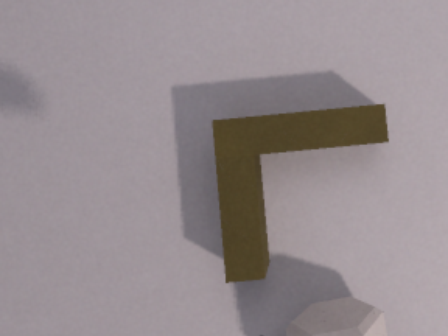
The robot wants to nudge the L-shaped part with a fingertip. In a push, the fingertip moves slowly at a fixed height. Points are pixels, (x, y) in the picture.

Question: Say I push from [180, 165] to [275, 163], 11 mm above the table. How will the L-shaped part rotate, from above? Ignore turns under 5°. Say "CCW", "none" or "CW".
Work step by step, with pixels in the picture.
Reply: In the picture, it goes mostly right.
The center of mass is at [277, 164].
The push's line passes through the center of mass.
Pushing right, through the center of mass, slides it with almost no turn.
Answer: none
